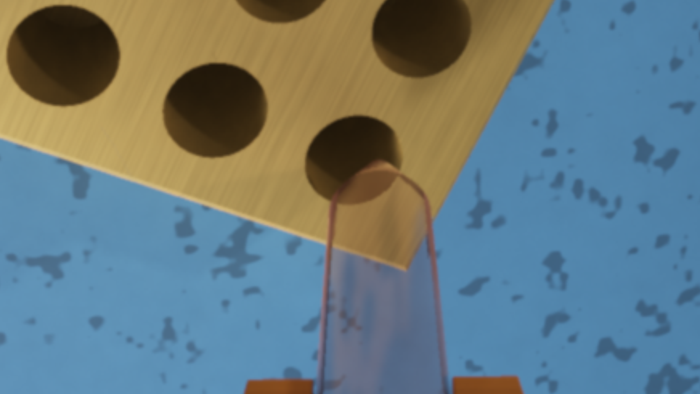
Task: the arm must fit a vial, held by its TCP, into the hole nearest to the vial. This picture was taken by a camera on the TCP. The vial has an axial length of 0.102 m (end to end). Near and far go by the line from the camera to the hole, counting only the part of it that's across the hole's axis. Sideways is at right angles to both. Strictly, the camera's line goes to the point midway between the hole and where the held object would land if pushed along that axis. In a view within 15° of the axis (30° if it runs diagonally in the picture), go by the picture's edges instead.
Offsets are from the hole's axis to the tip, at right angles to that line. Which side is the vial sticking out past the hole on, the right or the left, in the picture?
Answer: right
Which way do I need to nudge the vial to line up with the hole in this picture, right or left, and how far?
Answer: Left, 4.2 mm
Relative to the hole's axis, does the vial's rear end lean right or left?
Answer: Left
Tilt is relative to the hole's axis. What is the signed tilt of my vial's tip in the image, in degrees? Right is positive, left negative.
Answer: 11°
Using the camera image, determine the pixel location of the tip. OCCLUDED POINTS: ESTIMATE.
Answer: (379, 170)
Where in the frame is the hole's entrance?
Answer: (354, 160)
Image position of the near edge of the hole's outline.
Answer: (336, 119)
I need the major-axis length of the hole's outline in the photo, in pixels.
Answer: 100
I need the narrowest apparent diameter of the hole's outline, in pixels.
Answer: 87
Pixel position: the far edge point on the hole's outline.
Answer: (370, 200)
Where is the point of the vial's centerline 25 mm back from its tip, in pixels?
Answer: (380, 234)
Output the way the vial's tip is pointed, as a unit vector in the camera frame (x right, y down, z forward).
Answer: [0.00, -0.33, 0.94]
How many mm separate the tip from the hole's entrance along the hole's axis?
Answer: 8.8 mm
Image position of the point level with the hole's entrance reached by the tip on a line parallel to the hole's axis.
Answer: (370, 151)
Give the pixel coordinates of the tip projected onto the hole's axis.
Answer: (361, 179)
